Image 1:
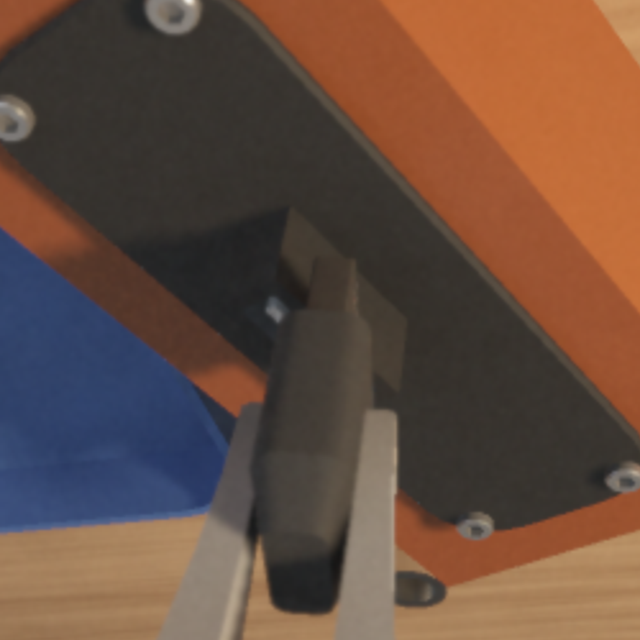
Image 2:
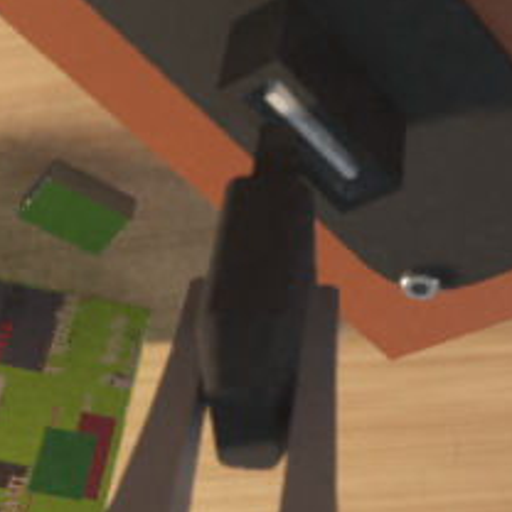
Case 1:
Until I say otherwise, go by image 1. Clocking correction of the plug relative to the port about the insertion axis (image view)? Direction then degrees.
CCW 36 deg

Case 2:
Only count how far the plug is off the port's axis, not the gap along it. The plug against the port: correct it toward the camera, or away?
away

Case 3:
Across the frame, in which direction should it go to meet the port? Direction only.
left

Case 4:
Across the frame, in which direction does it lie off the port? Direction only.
right

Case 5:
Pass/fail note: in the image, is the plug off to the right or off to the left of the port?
Off to the right
